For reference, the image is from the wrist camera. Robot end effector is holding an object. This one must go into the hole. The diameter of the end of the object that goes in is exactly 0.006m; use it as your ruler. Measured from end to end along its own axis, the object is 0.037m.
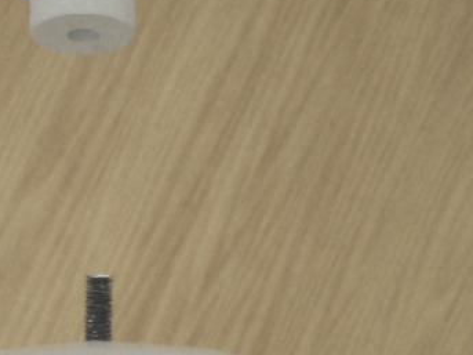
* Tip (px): [99, 274]
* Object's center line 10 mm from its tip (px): [98, 325]
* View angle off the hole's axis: 68 deg
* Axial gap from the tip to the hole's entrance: 0.047 m
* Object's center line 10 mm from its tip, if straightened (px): [100, 326]
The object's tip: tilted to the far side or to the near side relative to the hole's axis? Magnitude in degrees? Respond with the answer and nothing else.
6 deg to the near side
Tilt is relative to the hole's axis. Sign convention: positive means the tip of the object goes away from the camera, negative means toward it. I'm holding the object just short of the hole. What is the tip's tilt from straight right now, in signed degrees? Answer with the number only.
-6
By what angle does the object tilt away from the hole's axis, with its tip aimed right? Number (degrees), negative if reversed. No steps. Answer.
+2
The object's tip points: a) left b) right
b
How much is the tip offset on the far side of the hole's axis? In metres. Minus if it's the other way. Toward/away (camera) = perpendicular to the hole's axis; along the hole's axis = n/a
-0.002
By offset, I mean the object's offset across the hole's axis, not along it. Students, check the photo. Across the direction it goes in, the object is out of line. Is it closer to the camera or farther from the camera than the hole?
Closer
